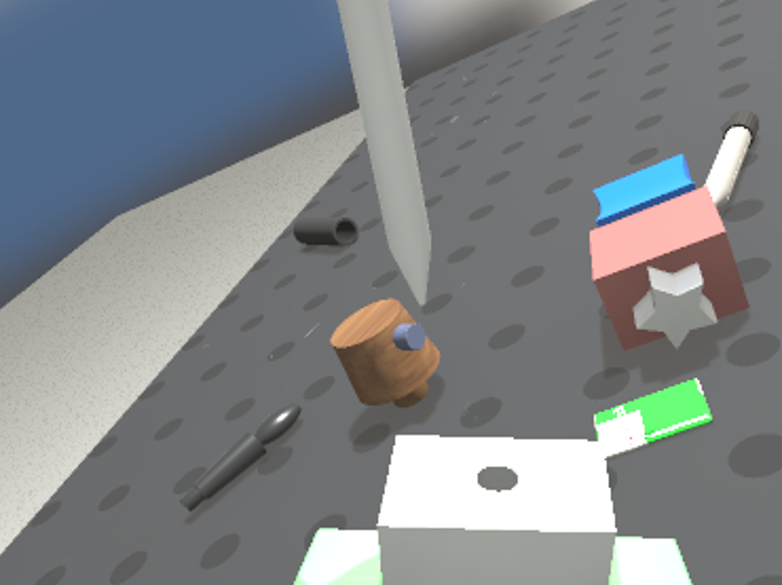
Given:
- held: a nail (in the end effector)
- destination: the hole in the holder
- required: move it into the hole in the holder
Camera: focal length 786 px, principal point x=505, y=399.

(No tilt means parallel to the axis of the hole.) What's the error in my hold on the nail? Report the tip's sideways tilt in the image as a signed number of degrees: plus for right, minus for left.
9°
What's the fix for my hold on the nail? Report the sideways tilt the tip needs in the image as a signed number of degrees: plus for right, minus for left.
-9°
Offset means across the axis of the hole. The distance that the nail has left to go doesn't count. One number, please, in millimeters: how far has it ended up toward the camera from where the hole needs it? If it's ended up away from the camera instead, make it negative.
+5.6 mm
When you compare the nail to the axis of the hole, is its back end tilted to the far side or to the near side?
Far side
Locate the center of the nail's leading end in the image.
x=422, y=303
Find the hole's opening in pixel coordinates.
x=497, y=473
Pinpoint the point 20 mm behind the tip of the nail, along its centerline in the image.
x=378, y=83
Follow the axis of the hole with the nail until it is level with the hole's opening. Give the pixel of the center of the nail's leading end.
x=428, y=504
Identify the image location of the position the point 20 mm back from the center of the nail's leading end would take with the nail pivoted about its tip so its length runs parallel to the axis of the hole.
x=414, y=84
